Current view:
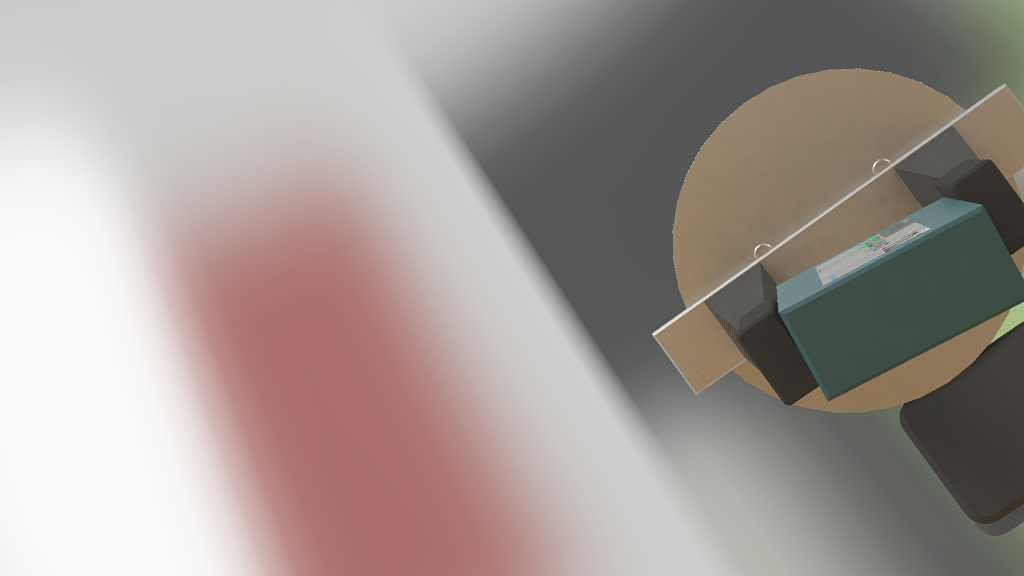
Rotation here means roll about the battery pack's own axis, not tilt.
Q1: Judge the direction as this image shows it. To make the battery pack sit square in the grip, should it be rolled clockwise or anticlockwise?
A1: Anticlockwise
